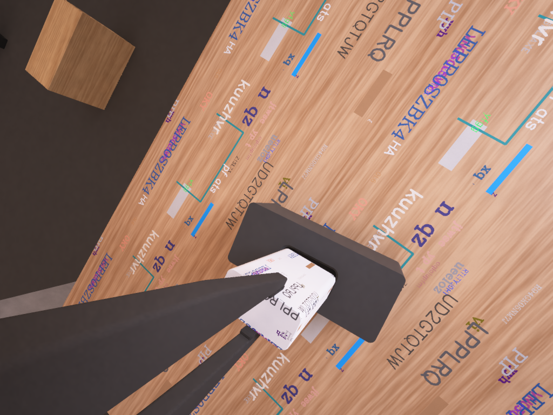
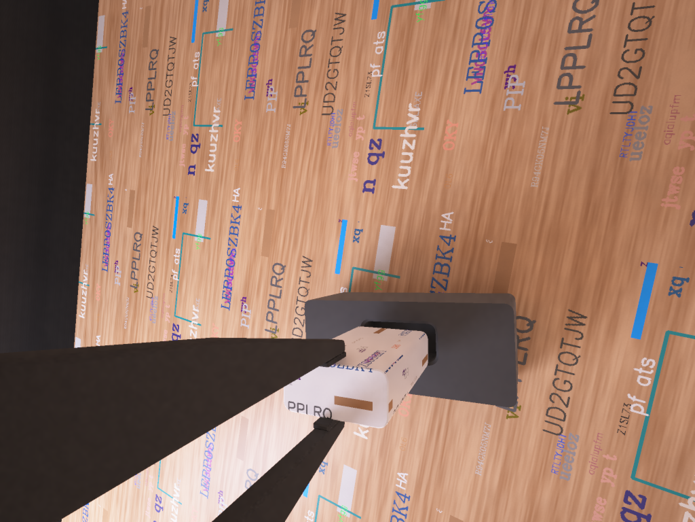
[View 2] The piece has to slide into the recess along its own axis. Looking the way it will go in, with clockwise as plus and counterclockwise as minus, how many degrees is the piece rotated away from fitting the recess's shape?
+2°
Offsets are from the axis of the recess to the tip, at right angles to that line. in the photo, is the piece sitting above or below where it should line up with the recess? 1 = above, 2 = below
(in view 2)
2
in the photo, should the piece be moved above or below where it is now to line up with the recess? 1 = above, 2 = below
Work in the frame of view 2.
1
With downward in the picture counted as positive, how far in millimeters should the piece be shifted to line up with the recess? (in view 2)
-1.1 mm
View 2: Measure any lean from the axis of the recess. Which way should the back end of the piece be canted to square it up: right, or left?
It should be canted left.
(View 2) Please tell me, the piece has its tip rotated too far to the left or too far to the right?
Too far to the left.
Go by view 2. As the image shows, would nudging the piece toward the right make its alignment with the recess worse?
No
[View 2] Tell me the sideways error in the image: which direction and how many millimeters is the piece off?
Left, 1.5 mm
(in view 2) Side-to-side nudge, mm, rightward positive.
1.5 mm
